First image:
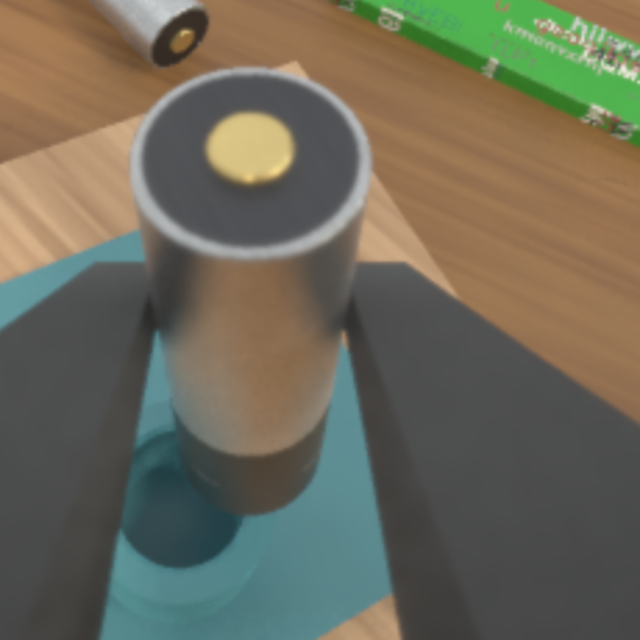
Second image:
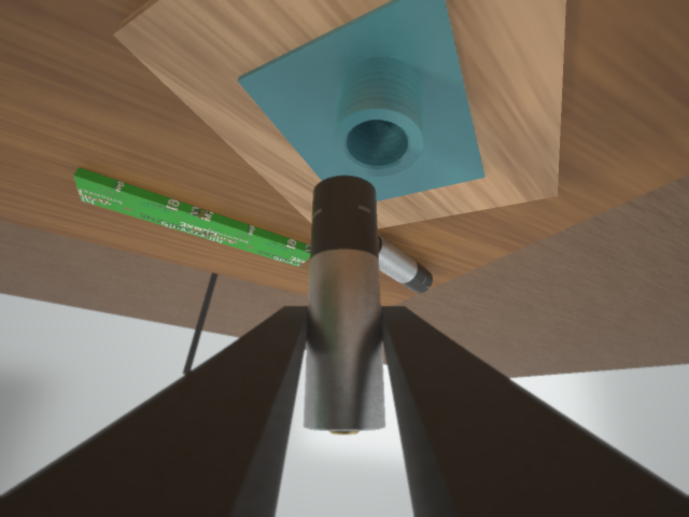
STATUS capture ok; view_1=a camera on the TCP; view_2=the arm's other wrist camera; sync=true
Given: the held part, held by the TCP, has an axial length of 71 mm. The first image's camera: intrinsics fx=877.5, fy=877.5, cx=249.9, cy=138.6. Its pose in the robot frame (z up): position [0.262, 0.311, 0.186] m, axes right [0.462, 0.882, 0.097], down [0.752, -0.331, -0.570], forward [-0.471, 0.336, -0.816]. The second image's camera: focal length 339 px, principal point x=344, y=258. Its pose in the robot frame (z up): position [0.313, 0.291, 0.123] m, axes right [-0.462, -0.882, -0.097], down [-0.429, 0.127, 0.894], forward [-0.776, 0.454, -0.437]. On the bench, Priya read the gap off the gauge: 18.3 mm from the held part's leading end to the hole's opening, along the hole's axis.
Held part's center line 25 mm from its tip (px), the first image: x=250, y=372
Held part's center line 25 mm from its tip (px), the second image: x=344, y=263

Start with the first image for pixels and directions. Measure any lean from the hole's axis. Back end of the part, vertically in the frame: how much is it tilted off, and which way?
4°, up
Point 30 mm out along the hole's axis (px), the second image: x=371, y=219

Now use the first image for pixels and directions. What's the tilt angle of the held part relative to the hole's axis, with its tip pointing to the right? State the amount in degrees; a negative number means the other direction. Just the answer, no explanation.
6

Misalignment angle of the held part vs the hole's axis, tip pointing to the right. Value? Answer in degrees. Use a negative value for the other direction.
6
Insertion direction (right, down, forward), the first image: [-0.10, 0.57, 0.82]
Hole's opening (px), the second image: x=376, y=146

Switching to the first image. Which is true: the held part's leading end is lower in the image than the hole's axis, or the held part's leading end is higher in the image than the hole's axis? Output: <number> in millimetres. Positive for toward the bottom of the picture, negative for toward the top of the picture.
-3

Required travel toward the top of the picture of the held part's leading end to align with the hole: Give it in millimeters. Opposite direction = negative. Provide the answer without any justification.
-3
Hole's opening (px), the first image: x=181, y=494

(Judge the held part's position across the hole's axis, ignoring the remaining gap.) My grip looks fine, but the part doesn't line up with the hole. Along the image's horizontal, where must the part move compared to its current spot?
To the left of it.
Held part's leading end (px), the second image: x=344, y=193
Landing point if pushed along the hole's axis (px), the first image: x=239, y=474
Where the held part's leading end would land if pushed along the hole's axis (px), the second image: x=349, y=151
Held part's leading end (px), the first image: x=250, y=442
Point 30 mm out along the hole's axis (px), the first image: x=188, y=441
